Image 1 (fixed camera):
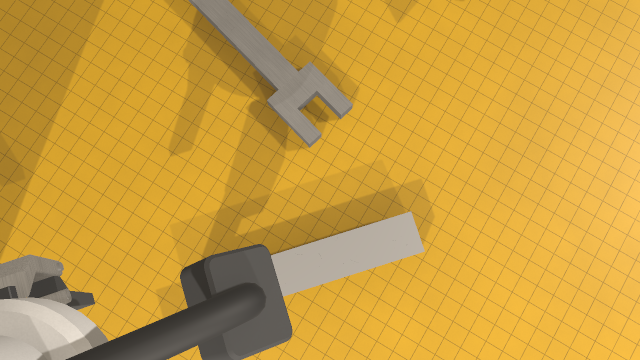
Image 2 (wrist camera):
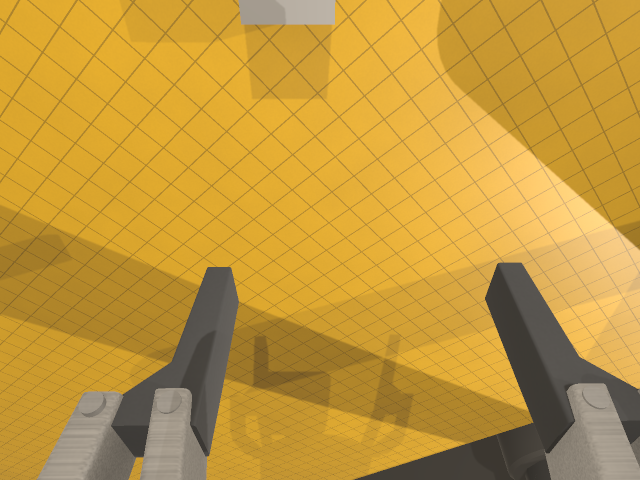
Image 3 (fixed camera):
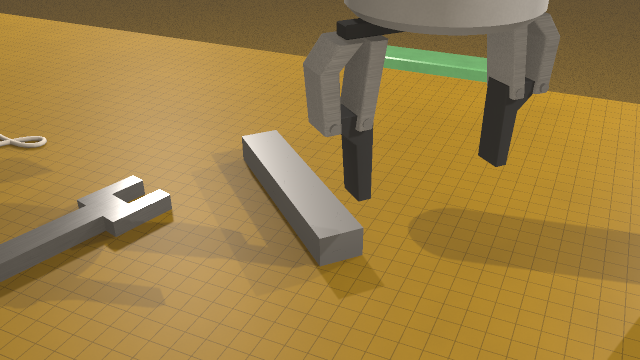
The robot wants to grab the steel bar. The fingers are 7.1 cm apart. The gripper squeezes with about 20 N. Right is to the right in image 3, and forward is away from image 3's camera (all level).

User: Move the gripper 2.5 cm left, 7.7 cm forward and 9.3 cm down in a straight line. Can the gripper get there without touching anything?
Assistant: No
